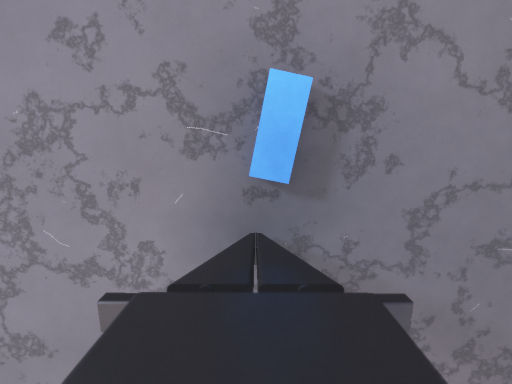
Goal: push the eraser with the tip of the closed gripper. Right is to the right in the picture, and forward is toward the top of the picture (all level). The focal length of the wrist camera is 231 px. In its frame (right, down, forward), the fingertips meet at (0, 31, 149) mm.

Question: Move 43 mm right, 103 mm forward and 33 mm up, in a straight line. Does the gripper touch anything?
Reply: No

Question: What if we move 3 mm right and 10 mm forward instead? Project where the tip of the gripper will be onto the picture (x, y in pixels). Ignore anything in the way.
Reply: (260, 224)
